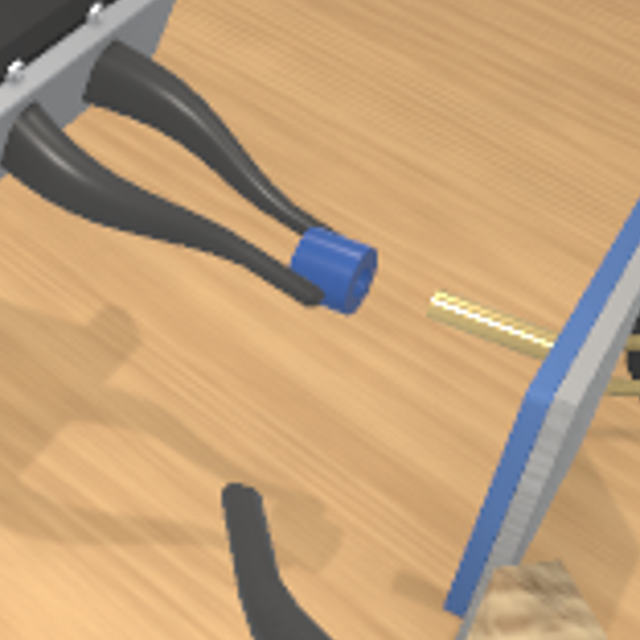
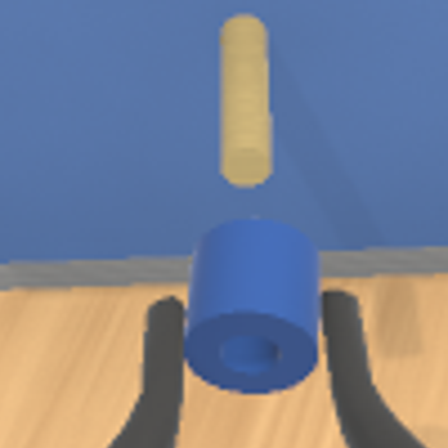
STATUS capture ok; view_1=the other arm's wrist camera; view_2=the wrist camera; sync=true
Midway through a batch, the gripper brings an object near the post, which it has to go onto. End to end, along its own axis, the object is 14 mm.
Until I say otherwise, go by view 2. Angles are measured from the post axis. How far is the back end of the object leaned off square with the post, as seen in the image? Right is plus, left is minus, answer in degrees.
-4°
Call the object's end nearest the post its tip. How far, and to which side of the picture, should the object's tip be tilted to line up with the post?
4° to the left
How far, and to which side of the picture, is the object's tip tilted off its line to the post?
4° to the right
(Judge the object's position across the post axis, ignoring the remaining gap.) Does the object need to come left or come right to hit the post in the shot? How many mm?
Left, 1.0 mm
